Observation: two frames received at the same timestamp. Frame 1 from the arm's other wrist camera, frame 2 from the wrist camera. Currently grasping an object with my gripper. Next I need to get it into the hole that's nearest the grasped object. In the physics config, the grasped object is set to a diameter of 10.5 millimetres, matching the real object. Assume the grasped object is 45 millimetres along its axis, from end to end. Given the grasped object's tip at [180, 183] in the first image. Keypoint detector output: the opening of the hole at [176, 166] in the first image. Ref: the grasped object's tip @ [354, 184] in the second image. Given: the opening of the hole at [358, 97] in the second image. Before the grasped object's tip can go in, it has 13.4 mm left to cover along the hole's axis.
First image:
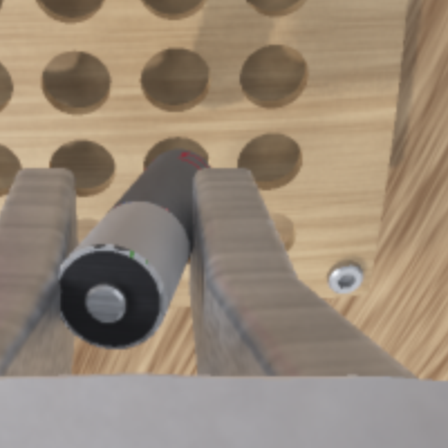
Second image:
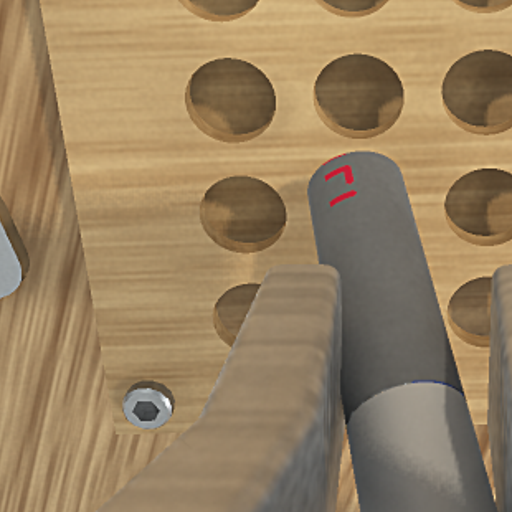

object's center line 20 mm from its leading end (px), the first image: [156, 223]
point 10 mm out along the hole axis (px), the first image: [180, 199]
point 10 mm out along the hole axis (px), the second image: [353, 129]
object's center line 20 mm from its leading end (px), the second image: [388, 333]
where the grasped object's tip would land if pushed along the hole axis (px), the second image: [361, 135]
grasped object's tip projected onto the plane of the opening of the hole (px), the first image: [175, 139]

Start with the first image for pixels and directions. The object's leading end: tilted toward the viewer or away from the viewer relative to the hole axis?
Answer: away

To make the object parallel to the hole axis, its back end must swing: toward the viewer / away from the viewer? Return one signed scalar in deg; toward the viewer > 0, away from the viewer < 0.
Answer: -19

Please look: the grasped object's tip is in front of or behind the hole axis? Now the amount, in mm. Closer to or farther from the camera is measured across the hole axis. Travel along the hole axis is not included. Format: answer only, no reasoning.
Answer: in front, 5.1 mm

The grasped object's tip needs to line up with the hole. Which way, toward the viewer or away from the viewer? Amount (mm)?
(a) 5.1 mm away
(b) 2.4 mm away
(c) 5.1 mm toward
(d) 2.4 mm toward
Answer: a

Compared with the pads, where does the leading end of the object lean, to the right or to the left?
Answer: right

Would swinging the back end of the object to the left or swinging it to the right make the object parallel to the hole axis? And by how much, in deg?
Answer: right, 10 deg

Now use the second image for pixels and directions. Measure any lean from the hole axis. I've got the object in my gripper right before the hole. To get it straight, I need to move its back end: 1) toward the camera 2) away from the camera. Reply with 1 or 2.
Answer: 1

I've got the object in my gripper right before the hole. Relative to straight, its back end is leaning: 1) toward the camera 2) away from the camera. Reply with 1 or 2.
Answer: 2
